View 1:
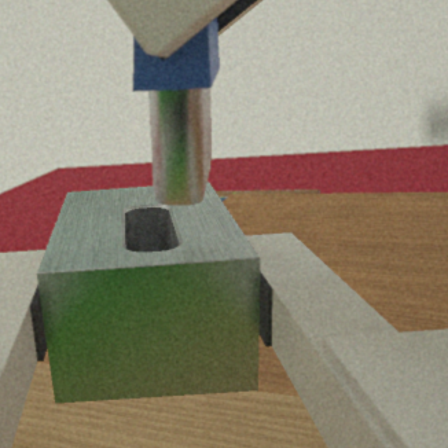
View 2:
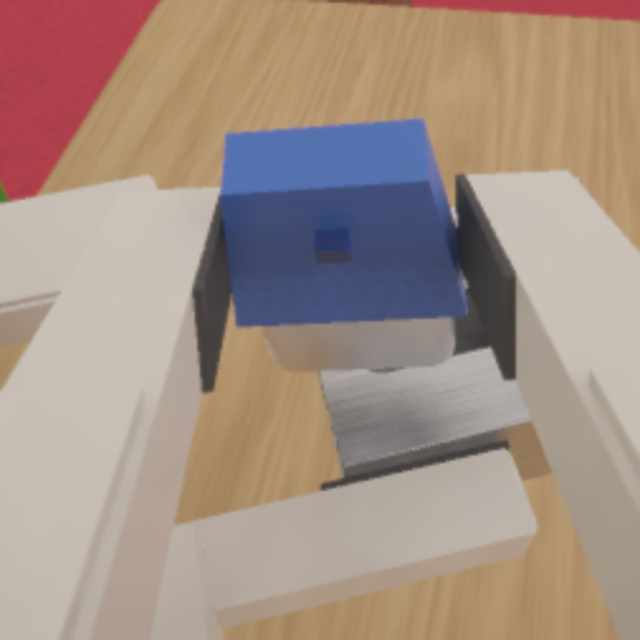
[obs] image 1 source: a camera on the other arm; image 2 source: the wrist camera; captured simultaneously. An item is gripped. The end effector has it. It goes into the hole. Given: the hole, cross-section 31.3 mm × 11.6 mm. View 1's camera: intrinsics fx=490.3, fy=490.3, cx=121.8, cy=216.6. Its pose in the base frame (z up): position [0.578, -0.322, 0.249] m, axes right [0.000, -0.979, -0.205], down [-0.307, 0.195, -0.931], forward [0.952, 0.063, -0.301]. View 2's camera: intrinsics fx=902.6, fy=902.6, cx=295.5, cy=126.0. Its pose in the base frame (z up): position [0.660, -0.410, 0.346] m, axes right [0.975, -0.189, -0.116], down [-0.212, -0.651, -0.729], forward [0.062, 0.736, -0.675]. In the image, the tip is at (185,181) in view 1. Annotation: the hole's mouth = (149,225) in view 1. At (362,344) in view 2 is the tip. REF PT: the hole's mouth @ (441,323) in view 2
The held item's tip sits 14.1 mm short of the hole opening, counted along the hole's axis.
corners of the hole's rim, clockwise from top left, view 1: (124,206), (167,203), (181,248), (125,252)
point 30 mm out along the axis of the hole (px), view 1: (141,94)
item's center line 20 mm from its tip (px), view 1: (182,76)
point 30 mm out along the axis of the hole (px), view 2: (445,229)
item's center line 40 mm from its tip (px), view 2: (332,202)
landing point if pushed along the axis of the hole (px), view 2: (366,381)
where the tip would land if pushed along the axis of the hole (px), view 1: (187,247)
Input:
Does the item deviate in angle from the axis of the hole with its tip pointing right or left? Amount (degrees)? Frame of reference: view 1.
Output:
0°
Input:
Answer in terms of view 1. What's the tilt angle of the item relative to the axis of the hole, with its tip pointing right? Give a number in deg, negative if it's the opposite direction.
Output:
0
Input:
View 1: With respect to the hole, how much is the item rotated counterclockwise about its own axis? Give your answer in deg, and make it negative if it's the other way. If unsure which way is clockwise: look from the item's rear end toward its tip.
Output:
-13
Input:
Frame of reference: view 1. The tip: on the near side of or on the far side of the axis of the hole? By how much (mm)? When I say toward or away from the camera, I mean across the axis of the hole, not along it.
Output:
near side, 15 mm
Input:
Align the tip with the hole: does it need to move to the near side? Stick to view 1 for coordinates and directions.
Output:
no
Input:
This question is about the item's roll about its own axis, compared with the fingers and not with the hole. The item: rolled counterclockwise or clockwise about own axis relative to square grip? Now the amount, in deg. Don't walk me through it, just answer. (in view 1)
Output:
clockwise, 2°
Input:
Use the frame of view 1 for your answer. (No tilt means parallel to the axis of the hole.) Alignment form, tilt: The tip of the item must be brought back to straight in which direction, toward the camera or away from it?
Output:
The tip must be brought back 3° toward the camera.
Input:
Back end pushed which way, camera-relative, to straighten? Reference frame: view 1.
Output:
Away from the camera.
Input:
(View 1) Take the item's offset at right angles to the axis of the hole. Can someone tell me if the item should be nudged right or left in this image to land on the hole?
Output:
It should be nudged left.
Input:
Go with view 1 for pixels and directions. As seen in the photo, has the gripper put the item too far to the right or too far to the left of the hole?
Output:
It has put it too far to the right.
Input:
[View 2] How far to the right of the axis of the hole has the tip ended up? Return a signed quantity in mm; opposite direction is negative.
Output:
-13
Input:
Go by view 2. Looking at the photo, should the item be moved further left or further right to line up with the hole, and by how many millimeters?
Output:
Further right, 13 mm
